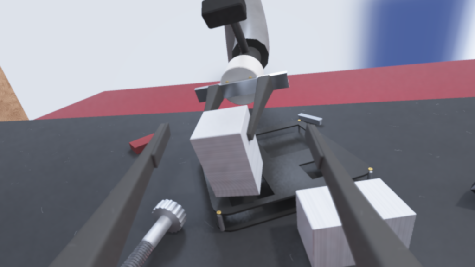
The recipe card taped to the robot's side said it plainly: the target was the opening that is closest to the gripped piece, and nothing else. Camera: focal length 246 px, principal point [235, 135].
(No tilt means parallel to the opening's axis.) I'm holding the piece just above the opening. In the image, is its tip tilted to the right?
Yes

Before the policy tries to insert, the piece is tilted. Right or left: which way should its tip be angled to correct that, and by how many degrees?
Left, 8 degrees

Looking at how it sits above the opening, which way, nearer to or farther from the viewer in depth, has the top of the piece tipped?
Toward the viewer

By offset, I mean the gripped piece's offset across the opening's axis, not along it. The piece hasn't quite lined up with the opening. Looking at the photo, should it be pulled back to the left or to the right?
It should be pulled back to the right.

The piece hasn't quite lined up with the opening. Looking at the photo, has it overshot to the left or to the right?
It has overshot to the left.

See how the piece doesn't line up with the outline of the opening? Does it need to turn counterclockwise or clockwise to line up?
counterclockwise
